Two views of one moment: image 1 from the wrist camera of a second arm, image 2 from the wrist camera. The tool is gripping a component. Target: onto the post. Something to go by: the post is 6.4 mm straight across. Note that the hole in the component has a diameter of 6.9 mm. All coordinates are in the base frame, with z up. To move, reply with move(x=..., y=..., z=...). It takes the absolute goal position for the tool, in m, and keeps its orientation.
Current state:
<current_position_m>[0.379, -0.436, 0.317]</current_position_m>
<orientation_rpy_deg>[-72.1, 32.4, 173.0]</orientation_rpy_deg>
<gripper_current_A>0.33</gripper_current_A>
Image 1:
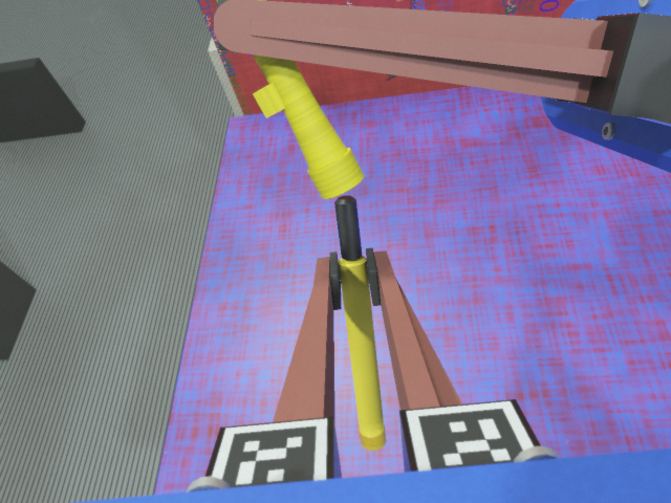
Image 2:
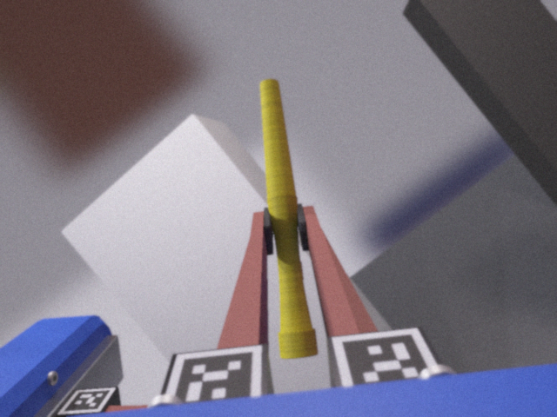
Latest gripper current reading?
0.33 A
